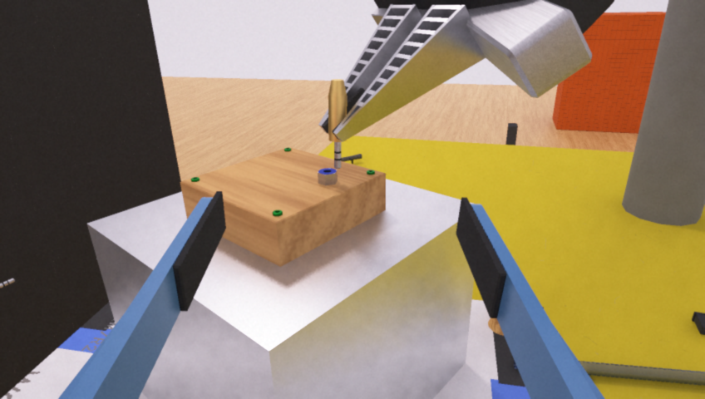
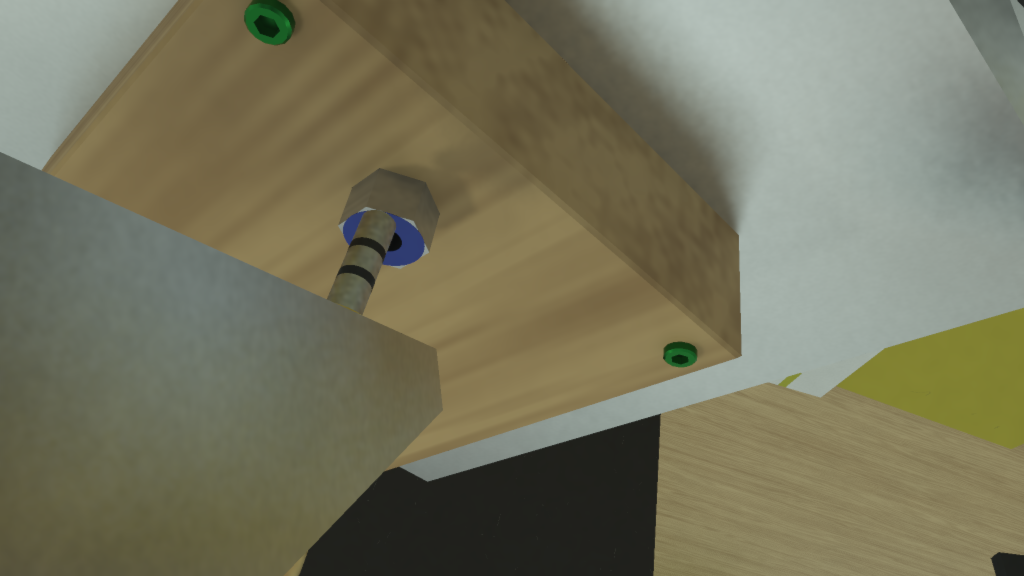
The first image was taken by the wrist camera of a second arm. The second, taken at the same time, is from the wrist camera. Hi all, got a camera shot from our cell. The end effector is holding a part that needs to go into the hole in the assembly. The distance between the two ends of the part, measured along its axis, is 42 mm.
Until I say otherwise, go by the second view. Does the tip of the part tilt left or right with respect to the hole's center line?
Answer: right
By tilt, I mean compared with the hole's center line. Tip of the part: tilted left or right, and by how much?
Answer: Right by 3°
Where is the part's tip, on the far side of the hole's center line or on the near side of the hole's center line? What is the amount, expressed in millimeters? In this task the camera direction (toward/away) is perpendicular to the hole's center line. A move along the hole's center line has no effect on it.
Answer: 5.1 mm to the near side
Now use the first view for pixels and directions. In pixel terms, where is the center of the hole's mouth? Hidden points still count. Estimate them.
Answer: x=327, y=171
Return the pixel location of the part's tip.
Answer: x=337, y=168
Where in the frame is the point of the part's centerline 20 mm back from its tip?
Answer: x=337, y=127
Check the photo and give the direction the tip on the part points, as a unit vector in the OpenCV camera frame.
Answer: [0.00, 0.93, 0.37]
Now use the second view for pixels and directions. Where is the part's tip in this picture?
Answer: x=380, y=218
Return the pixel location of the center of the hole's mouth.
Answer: x=383, y=239
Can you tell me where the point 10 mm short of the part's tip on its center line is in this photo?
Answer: x=349, y=296
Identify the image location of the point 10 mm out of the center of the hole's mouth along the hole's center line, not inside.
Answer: x=359, y=315
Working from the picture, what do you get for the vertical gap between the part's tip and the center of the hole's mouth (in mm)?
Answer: 1.6
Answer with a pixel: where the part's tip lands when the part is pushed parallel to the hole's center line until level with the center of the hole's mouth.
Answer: x=384, y=206
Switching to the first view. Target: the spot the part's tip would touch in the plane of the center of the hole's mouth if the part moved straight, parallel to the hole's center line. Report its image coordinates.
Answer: x=337, y=171
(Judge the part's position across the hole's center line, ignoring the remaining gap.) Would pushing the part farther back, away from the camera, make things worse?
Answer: No
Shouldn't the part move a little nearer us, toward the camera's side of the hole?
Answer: No
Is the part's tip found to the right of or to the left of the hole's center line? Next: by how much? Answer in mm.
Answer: 5.1 mm right
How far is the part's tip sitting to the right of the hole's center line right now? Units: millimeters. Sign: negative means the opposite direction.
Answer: 5.1
